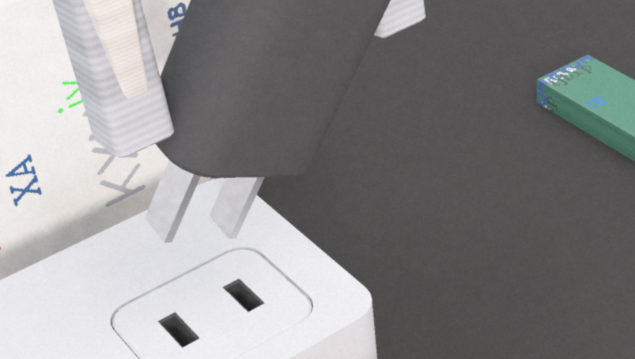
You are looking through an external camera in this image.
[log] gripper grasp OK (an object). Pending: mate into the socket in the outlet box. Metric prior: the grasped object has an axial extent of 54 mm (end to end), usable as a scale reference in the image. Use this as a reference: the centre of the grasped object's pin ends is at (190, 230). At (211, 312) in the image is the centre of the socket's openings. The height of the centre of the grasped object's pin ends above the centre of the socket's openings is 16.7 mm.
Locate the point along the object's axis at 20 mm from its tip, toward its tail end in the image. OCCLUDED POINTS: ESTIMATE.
(236, 126)
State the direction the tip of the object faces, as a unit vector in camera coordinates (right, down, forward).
[-0.40, 0.80, 0.44]
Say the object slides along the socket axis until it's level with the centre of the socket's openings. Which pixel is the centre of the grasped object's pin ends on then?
(205, 306)
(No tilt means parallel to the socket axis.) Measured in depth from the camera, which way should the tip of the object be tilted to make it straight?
Away from the camera
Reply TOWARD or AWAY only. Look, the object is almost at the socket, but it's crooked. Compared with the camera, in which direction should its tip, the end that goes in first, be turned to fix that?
AWAY
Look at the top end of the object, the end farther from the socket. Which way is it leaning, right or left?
Right
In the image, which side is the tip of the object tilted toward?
Left
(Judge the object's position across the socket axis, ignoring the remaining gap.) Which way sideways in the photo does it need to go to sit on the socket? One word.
right
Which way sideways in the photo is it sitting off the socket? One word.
left
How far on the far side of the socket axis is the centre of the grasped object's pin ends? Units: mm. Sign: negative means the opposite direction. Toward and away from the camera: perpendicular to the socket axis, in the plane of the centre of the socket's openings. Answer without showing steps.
1.6
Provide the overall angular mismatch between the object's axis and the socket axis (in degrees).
30
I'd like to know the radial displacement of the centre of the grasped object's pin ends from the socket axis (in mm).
1.8
